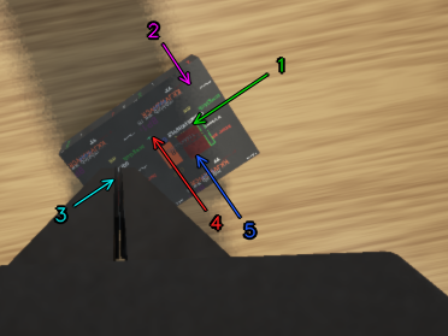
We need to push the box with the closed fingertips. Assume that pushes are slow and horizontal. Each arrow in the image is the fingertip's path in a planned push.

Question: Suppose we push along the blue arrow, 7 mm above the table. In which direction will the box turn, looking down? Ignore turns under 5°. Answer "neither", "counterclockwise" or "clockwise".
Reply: counterclockwise
